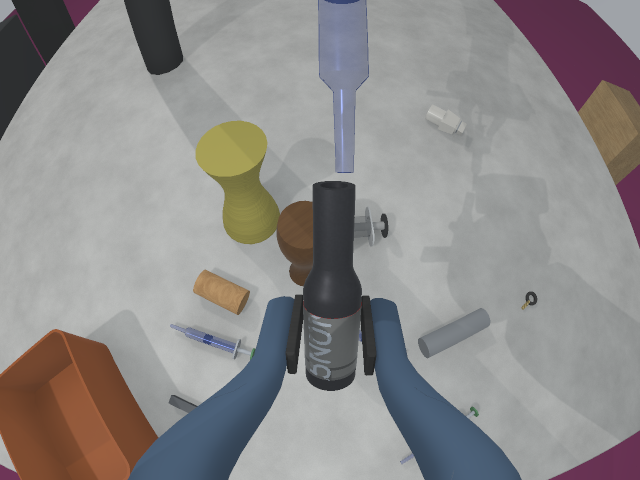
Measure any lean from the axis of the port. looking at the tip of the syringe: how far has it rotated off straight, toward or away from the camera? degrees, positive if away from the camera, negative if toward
-8°
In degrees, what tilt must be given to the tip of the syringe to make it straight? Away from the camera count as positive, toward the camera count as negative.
+8°
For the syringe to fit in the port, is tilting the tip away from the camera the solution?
Yes
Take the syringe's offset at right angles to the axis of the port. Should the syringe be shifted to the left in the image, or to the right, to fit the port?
It should be shifted to the left.
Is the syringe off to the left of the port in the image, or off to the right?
It's off to the right.
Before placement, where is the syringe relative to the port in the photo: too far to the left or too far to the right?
It's too far to the right.
